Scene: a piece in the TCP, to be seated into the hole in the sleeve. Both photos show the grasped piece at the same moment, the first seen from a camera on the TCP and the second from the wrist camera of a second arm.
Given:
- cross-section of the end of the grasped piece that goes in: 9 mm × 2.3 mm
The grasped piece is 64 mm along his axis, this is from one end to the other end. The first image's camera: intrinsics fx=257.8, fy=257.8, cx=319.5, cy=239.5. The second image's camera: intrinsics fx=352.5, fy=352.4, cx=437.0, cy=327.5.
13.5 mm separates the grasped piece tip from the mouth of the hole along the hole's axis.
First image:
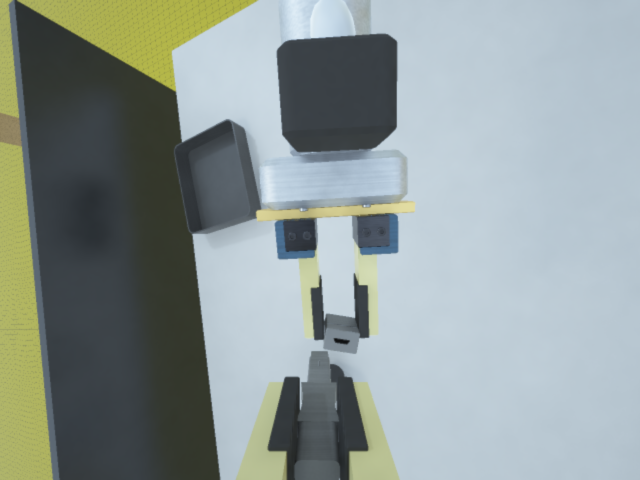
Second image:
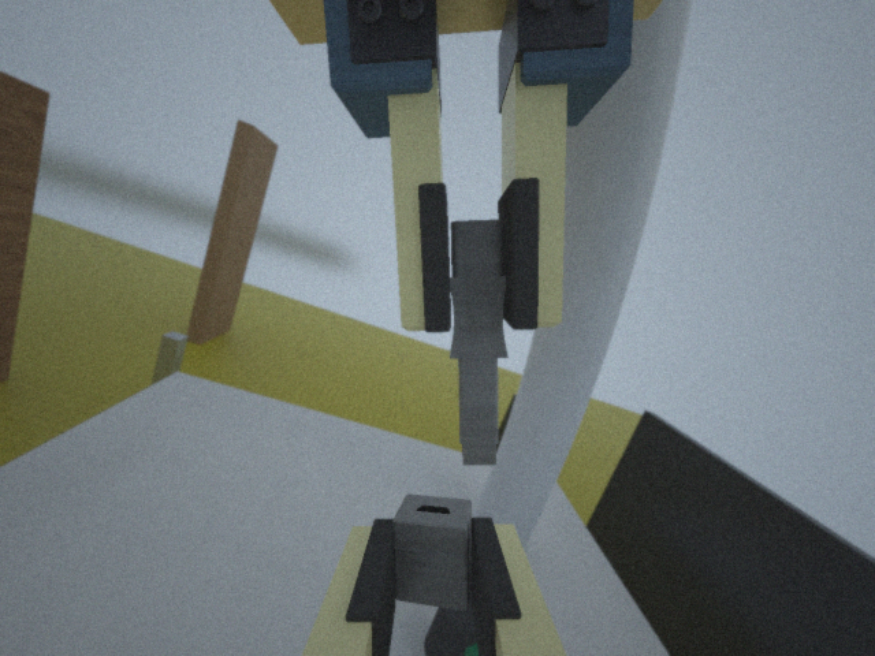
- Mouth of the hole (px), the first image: x=341, y=341
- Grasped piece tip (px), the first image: x=319, y=352
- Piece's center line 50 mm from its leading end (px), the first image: x=318, y=431
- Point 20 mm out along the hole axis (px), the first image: x=344, y=360
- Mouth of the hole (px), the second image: x=433, y=509
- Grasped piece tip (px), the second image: x=479, y=463
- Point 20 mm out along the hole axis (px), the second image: x=432, y=440
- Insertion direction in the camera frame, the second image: [0.02, 1.00, 0.10]
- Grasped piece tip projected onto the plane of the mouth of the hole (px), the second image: x=479, y=510
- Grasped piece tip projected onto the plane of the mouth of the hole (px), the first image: x=319, y=340
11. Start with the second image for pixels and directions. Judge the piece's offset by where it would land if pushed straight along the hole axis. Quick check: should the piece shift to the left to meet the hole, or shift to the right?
It should shift to the left.
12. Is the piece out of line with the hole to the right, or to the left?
right
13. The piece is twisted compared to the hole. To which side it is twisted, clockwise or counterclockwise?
Counterclockwise
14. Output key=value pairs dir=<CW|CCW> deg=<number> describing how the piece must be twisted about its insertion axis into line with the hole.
dir=CW deg=9
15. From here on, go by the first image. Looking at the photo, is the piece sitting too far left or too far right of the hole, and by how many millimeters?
Too far left, 12.6 mm
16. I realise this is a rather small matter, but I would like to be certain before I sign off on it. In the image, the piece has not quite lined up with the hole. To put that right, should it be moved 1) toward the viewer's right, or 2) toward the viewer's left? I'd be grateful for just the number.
1
